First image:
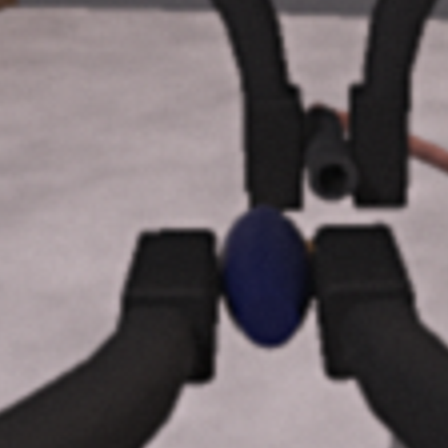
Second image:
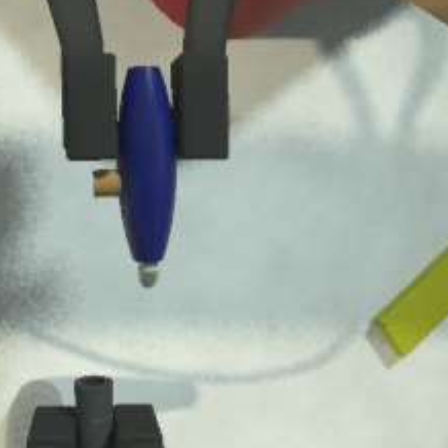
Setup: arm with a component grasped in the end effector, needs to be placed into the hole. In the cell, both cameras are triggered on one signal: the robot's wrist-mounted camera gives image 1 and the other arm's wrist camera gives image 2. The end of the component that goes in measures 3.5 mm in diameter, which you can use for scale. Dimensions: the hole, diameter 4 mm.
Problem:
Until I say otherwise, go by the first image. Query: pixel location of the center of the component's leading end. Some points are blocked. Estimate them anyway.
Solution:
(261, 218)
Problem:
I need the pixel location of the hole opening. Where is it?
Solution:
(332, 177)
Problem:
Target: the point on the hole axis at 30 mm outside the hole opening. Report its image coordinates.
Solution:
(352, 265)
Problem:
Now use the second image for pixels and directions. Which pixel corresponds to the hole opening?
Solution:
(93, 381)
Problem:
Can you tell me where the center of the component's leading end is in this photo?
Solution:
(148, 286)
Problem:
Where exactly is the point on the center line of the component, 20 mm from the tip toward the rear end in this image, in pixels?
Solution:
(146, 161)
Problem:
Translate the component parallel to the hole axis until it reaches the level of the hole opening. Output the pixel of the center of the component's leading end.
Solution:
(148, 381)
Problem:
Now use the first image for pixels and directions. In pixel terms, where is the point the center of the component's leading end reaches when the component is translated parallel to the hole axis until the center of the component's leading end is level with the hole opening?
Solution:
(260, 176)
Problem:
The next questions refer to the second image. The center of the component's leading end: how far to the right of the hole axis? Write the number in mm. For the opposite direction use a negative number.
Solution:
9.3
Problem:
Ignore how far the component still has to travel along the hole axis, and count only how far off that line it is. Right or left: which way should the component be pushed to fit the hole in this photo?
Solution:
It should be pushed to the left.
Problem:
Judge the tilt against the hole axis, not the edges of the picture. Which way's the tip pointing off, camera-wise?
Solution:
Away from the camera.
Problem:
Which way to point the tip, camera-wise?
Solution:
Toward the camera.
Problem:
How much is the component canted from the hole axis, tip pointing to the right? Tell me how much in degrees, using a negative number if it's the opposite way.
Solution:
1
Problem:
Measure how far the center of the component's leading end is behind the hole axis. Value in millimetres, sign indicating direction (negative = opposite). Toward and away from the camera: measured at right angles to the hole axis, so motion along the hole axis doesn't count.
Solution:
0.0
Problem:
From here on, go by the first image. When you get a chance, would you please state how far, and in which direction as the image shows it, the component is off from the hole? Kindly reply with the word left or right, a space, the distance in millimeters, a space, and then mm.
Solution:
left 9.1 mm
